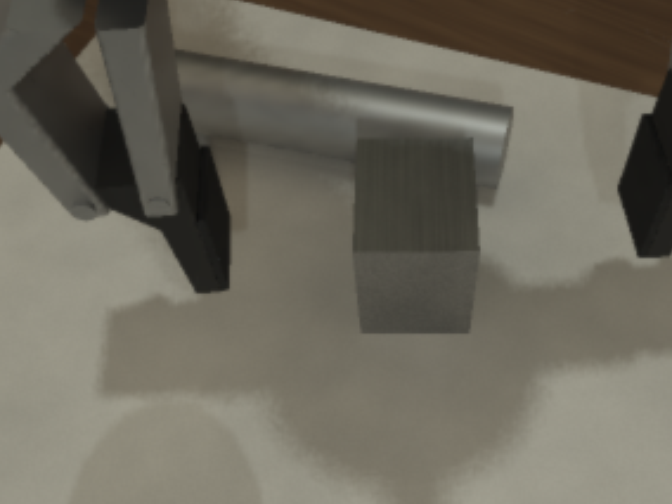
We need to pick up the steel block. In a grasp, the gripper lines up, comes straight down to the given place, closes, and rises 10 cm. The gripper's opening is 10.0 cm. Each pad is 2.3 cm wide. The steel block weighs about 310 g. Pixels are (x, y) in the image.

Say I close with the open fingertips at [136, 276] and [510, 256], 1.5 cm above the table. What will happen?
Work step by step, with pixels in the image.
Way in: clear.
The fingers overlap it by 2.0 cm from their tips.
Width at the pads: 2.9 cm
Once gripped, the pads press on it head-on.
Weight: about 310 g
Center of mass: [415, 239], 0.5 cm horizontally from the middle of where it's gripped
The pads can hold that.
Answer: It's held firmly, and lifts cleanly.
